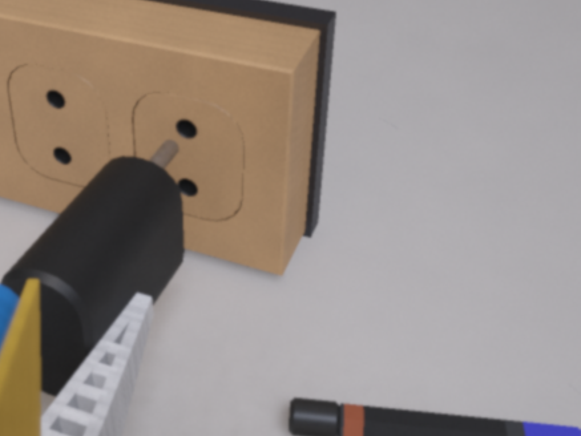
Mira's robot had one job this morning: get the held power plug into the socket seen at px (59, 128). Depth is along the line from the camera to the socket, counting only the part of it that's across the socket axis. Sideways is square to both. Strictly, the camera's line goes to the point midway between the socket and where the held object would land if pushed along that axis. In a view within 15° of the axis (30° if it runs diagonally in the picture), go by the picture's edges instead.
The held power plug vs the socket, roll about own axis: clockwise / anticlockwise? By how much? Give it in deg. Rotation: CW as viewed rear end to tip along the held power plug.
Anticlockwise, 2°

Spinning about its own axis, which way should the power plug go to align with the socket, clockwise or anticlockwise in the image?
It should go clockwise.

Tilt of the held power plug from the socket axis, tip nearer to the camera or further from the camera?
Further

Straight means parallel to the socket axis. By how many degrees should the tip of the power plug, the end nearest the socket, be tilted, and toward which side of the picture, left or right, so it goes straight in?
2° to the left

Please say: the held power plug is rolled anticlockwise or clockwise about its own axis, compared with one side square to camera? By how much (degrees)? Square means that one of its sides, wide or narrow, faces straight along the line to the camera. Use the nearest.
Anticlockwise, 33°

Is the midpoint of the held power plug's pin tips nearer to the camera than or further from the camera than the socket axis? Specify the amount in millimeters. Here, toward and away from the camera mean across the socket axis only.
Nearer, 22.3 mm
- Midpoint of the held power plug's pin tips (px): (173, 178)
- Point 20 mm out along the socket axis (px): (21, 168)
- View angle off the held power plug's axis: 41°
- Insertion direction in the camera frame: [0.44, -0.55, 0.71]
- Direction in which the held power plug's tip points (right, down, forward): [0.45, -0.49, 0.75]
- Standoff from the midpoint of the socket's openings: 9.8 mm
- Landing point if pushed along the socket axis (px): (188, 156)
